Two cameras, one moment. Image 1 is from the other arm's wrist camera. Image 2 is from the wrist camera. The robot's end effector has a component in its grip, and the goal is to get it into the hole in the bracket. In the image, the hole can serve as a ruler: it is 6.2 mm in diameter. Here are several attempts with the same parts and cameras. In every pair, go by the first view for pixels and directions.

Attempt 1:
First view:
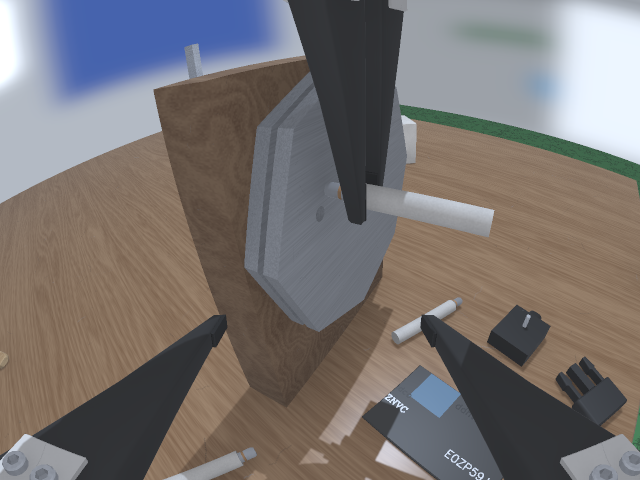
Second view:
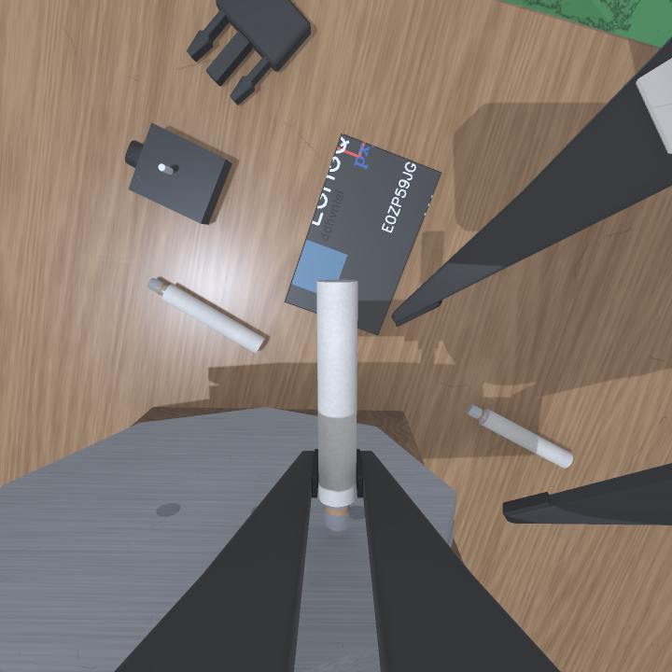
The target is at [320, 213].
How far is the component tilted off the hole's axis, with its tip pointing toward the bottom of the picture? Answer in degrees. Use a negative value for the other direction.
0
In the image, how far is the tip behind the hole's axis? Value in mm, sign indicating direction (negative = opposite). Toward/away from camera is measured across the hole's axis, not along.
0.2
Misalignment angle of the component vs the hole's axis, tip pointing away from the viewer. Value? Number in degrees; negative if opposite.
-1
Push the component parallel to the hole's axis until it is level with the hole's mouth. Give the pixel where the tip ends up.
[325, 188]

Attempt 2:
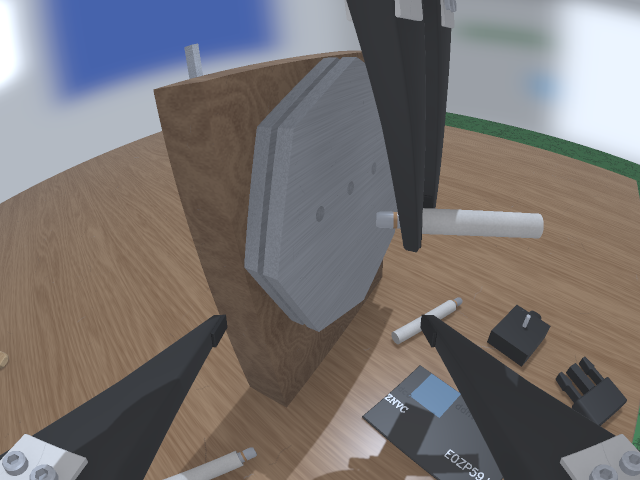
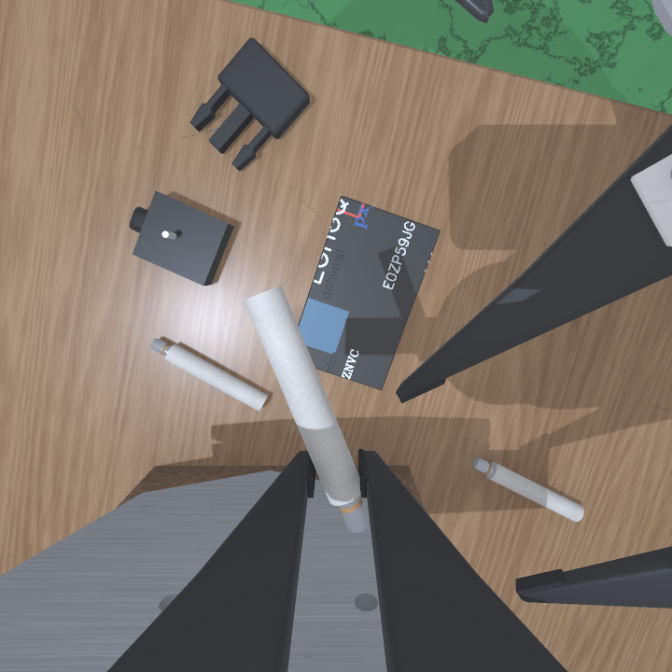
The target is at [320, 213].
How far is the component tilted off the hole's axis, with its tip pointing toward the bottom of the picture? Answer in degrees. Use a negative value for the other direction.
11
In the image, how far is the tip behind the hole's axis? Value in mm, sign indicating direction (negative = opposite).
0.4
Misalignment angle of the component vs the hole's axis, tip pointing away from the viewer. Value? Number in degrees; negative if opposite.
-18
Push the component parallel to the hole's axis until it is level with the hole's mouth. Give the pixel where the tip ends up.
[322, 207]

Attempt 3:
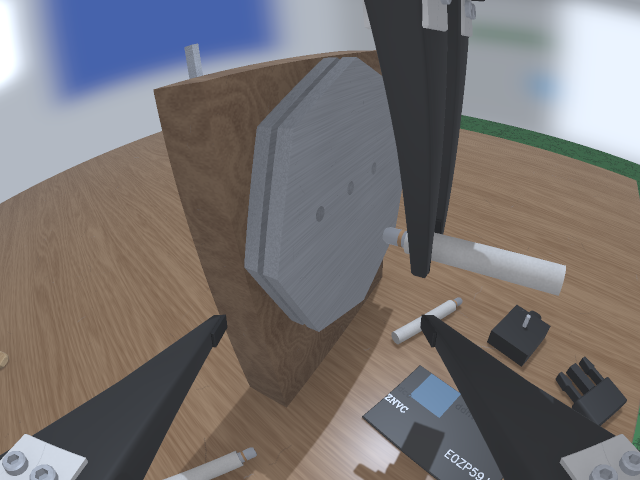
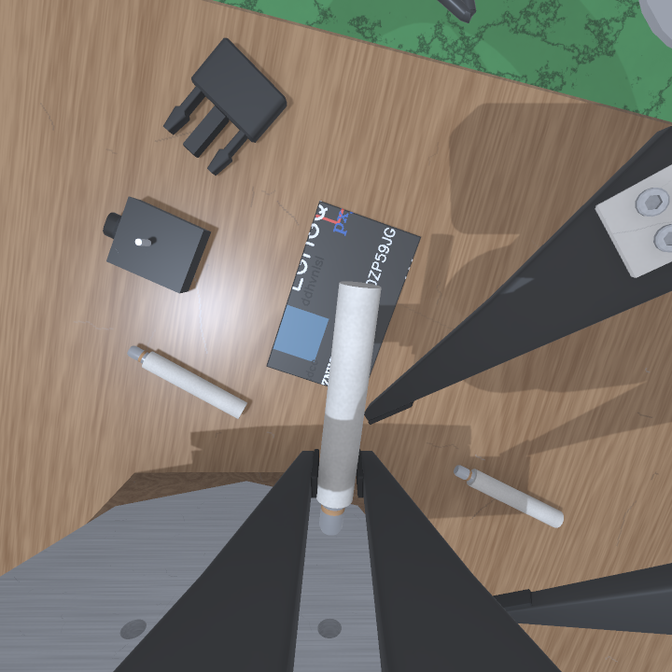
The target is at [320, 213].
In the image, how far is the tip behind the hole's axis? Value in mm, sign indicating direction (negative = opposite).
0.9
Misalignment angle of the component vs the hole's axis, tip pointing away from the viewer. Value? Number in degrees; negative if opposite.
7
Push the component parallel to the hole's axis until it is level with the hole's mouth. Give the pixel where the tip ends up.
[320, 218]

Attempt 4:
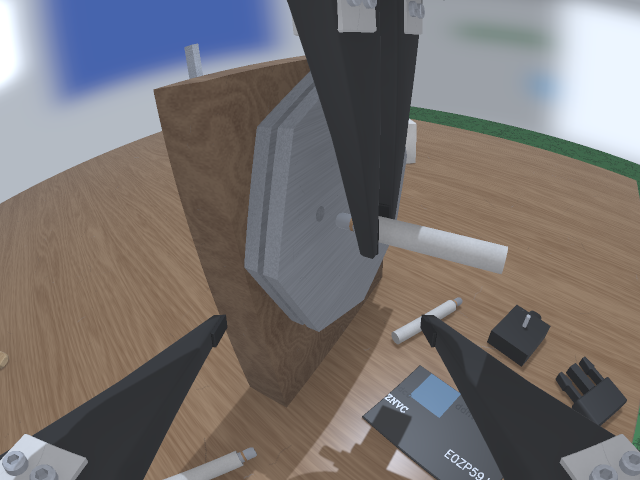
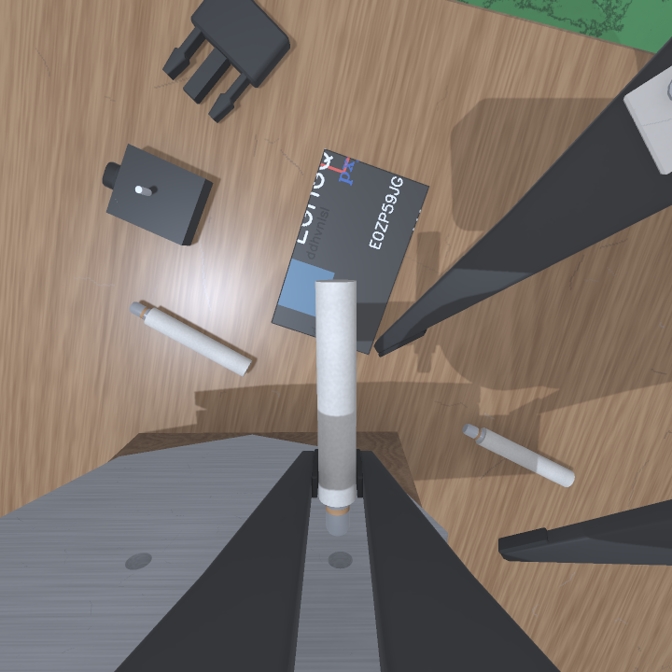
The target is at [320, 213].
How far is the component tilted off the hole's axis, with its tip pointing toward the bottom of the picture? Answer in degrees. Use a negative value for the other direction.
0
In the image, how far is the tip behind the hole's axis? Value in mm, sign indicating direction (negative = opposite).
1.0
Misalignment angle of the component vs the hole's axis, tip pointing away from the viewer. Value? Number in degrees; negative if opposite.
0
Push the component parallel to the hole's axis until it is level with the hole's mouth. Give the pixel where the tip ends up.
[321, 215]
